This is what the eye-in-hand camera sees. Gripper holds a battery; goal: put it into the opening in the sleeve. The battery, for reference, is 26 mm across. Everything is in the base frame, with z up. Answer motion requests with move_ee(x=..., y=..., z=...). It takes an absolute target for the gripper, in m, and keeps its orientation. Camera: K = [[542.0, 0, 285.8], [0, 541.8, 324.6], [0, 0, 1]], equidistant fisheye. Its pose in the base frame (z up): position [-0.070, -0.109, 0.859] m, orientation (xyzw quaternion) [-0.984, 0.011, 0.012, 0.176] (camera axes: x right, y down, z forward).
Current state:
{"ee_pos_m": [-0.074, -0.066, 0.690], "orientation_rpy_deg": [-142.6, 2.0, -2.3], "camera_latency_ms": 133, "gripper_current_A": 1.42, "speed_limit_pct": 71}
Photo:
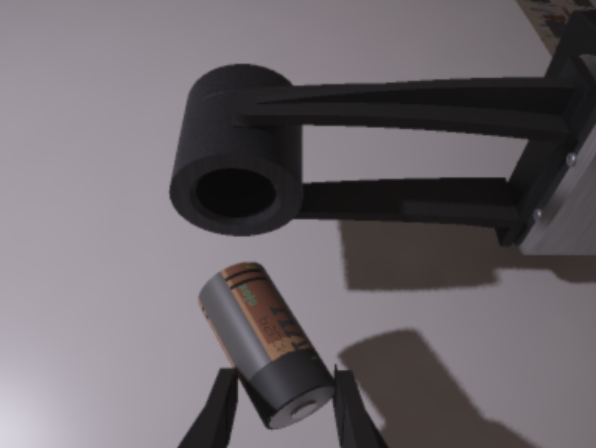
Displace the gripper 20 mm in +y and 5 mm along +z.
move_ee(x=-0.074, y=-0.046, z=0.695)
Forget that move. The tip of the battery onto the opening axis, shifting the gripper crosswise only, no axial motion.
move_ee(x=-0.072, y=-0.064, z=0.710)
